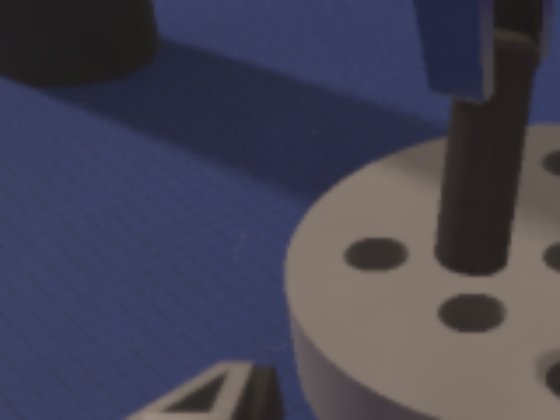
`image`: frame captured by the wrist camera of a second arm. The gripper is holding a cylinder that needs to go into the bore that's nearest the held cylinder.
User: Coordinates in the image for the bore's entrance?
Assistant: (472, 312)
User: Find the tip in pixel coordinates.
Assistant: (469, 265)
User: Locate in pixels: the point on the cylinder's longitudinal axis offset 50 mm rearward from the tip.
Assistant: (493, 82)
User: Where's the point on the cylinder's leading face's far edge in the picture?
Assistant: (468, 255)
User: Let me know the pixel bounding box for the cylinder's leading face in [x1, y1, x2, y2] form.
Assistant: [440, 255, 498, 276]
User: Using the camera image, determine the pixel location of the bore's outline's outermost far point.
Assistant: (472, 293)
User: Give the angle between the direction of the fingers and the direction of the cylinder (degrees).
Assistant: 14.7°
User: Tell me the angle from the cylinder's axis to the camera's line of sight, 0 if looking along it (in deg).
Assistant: 70.7°
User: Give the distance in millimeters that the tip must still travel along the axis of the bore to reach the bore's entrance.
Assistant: 22.4 mm
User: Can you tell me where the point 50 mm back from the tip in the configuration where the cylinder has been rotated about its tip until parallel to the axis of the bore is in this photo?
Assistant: (466, 94)
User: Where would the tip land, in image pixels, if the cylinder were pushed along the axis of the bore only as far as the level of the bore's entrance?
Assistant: (471, 331)
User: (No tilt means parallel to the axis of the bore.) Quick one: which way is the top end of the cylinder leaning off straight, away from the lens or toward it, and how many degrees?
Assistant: Away from the lens, 12.9°
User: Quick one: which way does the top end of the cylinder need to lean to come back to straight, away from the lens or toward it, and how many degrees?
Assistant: Toward the lens, 12.9°
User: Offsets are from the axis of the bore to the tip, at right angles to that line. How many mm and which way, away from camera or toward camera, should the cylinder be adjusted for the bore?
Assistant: 9.5 mm away from the camera.
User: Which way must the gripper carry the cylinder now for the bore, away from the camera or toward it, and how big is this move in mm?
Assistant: Away from the camera, 9.5 mm.
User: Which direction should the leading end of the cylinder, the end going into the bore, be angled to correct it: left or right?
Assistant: right
